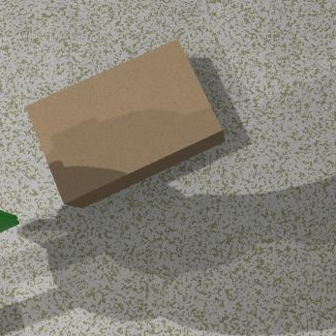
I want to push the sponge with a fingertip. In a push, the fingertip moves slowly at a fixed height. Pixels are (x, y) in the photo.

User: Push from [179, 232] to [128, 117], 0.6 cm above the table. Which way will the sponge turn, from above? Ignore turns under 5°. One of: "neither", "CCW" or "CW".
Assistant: neither
